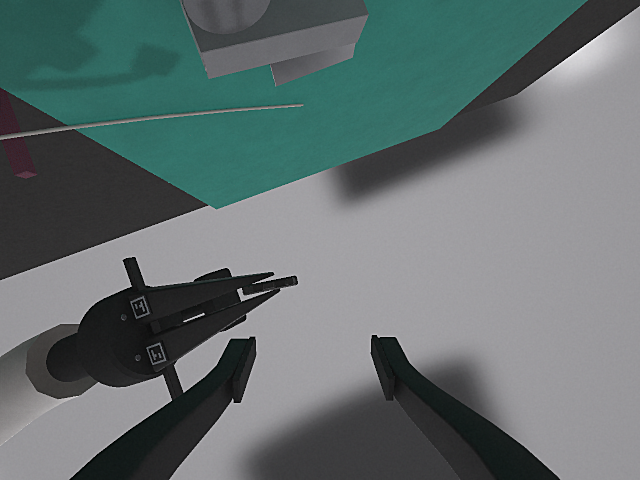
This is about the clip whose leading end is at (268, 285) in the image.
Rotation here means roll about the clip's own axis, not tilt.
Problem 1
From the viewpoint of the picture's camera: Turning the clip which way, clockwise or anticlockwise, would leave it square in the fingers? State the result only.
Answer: anticlockwise
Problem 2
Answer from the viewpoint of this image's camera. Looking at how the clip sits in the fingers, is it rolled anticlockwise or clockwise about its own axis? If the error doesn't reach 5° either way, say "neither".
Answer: clockwise
